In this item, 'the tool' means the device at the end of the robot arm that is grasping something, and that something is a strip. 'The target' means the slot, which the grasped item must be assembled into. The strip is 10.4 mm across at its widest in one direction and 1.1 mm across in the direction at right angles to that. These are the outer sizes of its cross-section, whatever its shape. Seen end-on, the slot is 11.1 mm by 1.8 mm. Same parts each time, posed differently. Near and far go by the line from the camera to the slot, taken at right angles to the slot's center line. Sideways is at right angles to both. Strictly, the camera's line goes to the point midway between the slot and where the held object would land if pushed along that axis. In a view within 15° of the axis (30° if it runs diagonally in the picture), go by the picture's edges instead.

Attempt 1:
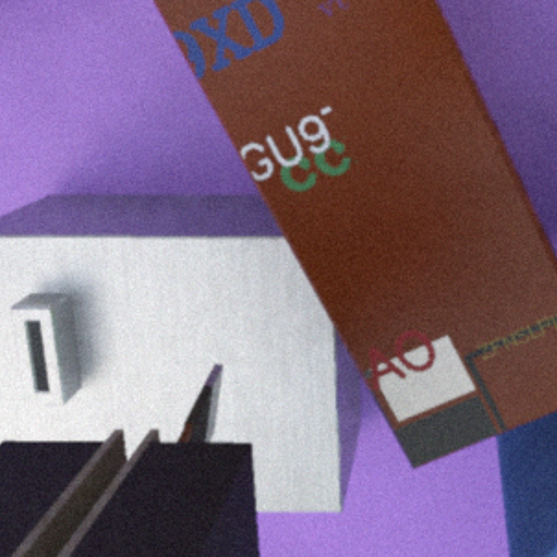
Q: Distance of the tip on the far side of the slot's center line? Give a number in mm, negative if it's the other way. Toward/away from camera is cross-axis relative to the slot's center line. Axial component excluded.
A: -19.9
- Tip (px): (214,398)

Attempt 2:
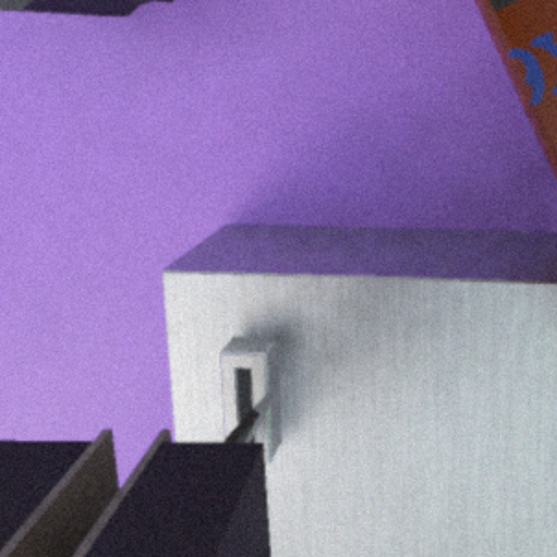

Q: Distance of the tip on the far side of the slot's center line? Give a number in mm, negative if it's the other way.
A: 0.6
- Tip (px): (254,426)

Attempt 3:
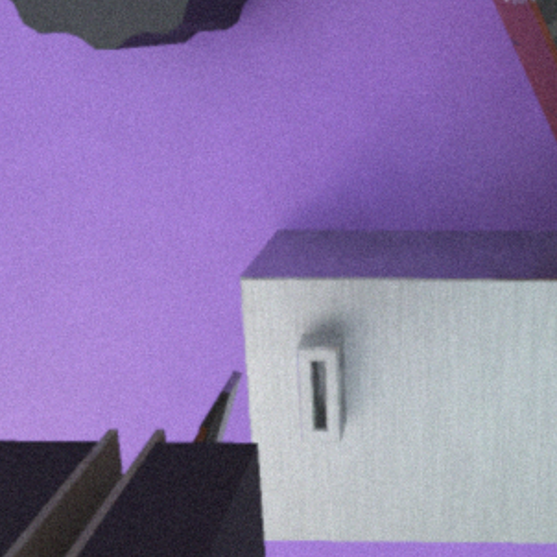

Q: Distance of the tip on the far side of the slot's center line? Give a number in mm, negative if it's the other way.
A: -2.0
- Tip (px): (228,405)
